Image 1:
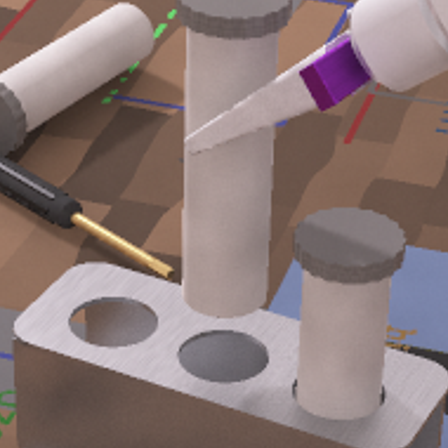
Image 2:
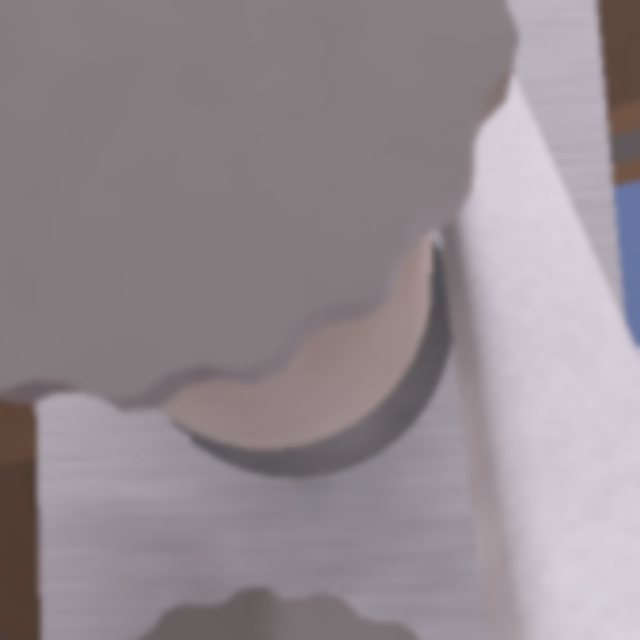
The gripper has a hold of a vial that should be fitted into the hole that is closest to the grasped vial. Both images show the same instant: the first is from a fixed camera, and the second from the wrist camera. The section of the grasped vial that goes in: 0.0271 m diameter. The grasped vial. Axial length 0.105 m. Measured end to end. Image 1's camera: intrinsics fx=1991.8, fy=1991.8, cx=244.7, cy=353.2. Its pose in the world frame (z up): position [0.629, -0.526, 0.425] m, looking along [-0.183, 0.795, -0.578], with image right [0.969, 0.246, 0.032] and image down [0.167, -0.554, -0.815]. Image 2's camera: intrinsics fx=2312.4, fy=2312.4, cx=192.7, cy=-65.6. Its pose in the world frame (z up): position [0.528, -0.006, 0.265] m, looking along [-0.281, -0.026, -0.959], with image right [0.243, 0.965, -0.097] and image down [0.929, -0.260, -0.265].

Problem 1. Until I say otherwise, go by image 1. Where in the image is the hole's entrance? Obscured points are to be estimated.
(223, 355)

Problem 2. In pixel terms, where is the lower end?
(224, 296)

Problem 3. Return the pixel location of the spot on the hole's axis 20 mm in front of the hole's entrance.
(225, 304)

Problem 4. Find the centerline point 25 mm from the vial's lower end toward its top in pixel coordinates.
(226, 229)

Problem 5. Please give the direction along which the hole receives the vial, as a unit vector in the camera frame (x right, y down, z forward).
[-0.03, 0.82, 0.58]

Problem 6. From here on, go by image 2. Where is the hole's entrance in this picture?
(292, 313)

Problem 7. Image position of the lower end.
(266, 282)

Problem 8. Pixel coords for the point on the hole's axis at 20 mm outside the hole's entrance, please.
(279, 287)

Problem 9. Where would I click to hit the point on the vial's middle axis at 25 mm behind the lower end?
(244, 241)

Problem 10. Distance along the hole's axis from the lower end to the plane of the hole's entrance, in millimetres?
24 mm

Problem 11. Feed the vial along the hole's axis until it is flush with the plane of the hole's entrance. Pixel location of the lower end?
(283, 313)

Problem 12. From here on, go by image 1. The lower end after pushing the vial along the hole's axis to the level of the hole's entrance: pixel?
(222, 357)

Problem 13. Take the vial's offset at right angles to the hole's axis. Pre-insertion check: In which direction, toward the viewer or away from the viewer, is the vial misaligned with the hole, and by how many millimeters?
Toward the viewer, 1 mm

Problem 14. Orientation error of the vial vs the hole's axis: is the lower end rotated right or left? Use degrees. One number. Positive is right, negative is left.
0

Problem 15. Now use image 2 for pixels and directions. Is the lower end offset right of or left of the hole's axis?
Left
